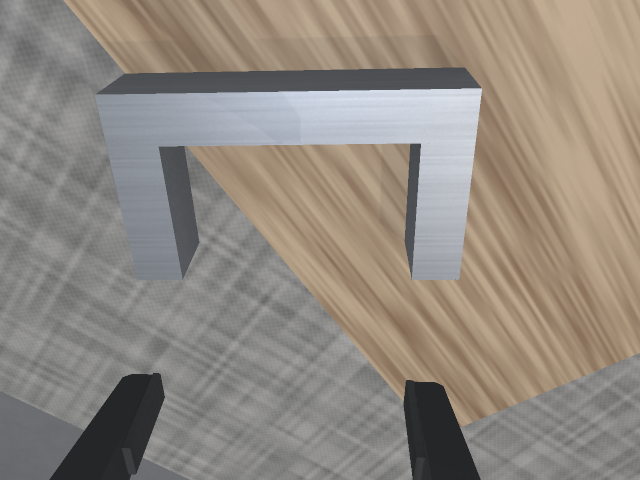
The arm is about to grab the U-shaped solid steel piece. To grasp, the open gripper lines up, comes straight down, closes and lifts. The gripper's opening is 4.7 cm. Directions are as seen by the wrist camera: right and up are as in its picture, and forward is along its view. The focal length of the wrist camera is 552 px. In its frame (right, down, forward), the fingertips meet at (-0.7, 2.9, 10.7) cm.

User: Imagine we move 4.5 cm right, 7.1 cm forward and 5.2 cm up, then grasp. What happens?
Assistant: It's held firmly, and lifts cleanly.

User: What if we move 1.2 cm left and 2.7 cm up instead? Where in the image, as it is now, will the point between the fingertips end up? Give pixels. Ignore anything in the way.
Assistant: (219, 250)

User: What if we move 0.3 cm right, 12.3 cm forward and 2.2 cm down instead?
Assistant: (309, 361)

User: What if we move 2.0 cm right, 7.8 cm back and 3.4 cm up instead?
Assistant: (556, 132)

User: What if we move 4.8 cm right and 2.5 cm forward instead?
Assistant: (488, 360)

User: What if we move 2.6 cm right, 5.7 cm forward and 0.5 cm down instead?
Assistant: (383, 353)

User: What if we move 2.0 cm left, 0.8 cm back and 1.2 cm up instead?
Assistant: (169, 334)
